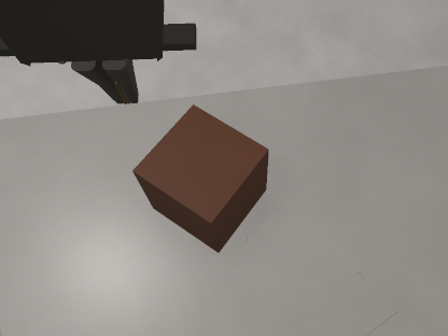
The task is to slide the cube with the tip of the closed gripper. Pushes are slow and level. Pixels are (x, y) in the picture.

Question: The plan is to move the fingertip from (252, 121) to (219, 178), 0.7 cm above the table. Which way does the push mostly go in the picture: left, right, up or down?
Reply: down

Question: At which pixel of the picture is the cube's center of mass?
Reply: (206, 181)

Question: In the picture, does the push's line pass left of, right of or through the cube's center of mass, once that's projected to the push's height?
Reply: Through it

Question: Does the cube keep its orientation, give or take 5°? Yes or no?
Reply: Yes
